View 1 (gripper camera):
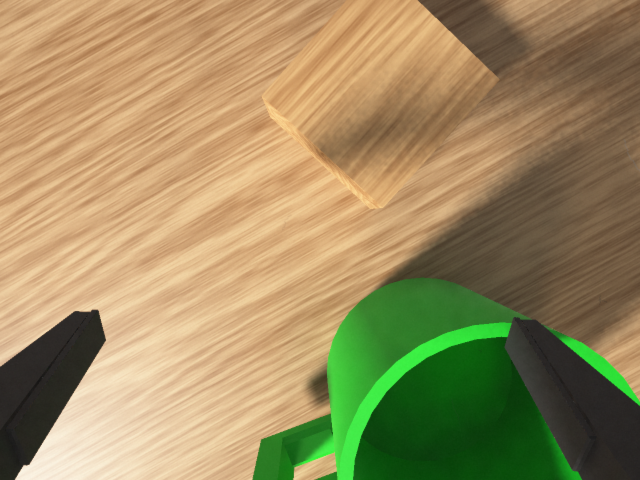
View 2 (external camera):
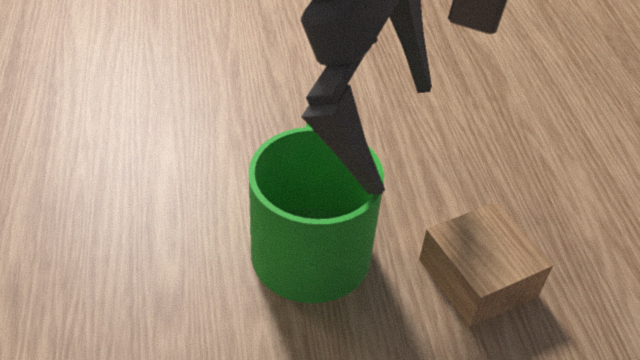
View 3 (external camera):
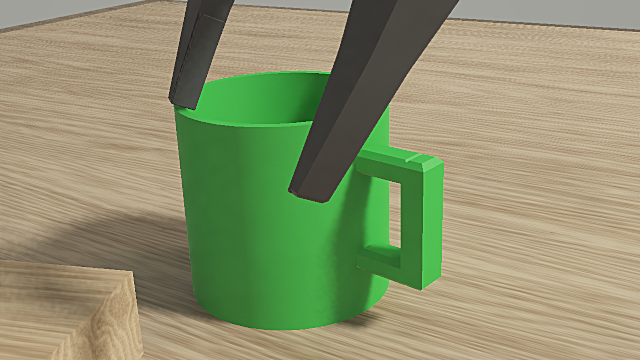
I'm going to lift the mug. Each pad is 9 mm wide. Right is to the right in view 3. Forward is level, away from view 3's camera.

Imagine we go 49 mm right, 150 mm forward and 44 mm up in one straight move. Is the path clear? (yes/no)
yes
